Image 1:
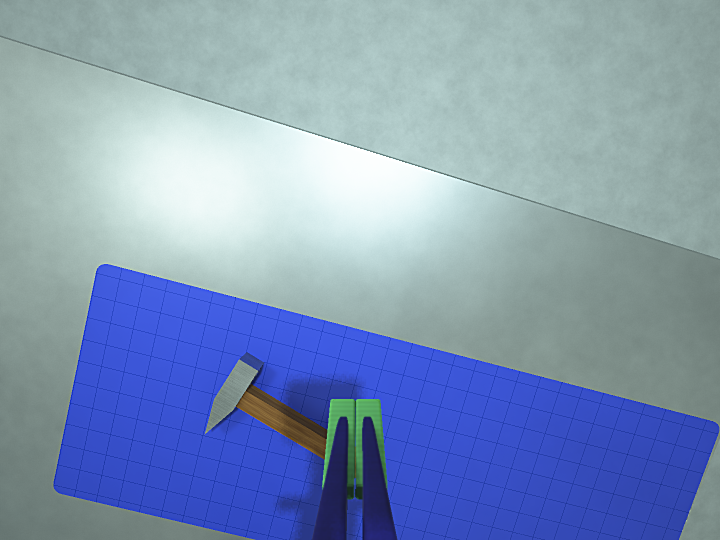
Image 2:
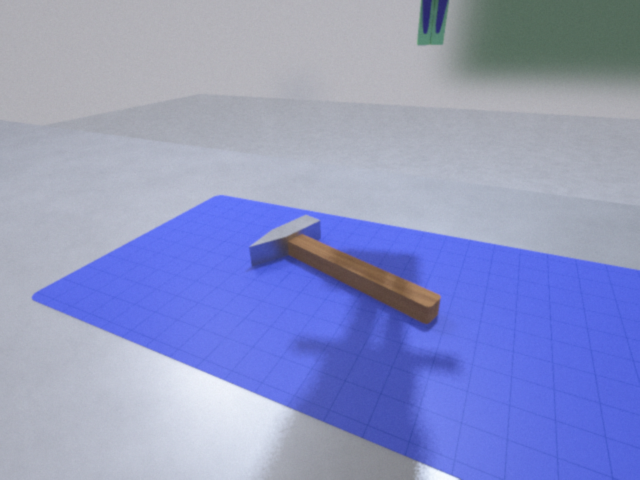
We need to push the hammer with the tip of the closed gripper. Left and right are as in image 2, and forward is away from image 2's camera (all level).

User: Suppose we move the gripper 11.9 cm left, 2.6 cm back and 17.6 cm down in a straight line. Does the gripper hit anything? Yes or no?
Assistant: Yes
